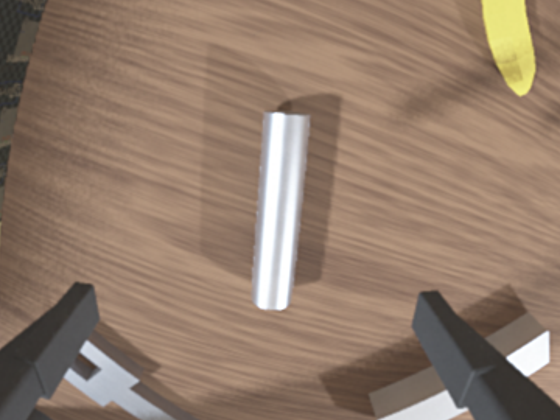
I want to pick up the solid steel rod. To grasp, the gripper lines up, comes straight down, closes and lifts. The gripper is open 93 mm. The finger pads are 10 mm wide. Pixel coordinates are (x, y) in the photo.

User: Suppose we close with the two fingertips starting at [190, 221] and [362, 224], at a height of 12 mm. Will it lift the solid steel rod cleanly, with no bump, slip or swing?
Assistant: Yes
